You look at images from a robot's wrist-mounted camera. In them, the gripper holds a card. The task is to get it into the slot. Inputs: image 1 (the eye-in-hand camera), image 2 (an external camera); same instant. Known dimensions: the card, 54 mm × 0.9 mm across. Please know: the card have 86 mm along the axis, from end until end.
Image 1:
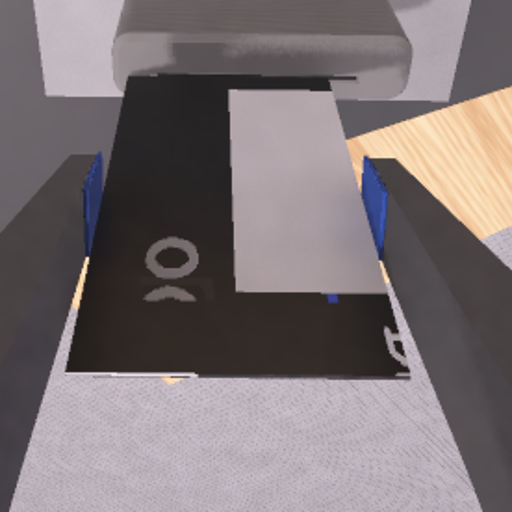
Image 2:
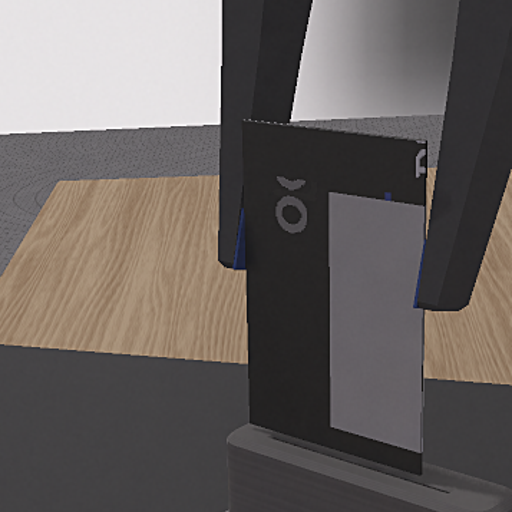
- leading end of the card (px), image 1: (228, 77)
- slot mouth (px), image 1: (257, 78)
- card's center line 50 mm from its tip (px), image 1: (232, 211)
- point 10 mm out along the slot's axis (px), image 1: (260, 99)
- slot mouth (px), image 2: (355, 462)
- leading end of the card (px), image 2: (331, 448)
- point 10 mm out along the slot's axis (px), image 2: (355, 427)
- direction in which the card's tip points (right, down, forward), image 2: [0.09, 0.94, 0.32]
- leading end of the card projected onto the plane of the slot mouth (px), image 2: (331, 453)
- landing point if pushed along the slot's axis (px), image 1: (228, 75)
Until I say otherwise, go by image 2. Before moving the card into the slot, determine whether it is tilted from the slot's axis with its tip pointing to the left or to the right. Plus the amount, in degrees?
0°
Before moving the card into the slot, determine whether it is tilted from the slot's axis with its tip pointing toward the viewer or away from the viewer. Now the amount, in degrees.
0°
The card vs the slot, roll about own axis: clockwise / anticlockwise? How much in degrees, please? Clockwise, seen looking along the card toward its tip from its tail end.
0°
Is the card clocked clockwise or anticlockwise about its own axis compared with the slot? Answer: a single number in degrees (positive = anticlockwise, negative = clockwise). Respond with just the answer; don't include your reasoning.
0
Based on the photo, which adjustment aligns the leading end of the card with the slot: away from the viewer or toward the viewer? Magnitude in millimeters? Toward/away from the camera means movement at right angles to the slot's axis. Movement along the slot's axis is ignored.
toward, 5.5 mm
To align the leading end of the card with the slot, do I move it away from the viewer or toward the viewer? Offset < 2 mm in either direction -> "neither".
toward
